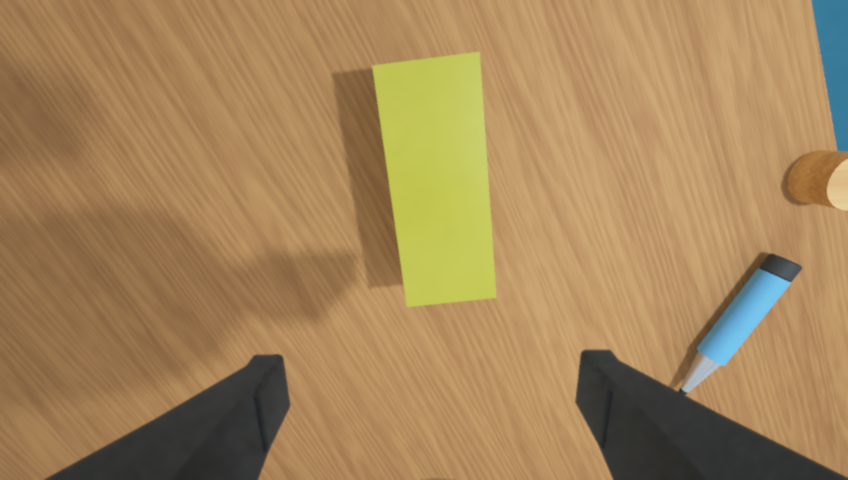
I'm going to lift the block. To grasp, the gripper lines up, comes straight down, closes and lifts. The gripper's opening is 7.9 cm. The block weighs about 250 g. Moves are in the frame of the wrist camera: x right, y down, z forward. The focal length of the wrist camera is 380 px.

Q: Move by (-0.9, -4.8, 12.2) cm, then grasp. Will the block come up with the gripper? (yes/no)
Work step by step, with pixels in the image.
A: Open fingertips: (345, 225) and (478, 222)
Their height above the table: 1.7 cm
Way in: a finger hits the block at (487, 220).
Answer: no

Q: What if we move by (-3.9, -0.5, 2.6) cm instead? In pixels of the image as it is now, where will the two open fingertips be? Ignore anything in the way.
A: (201, 339) and (432, 335)

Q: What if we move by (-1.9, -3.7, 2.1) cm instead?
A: (252, 243) and (492, 239)

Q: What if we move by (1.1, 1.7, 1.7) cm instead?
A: (340, 415) and (589, 411)
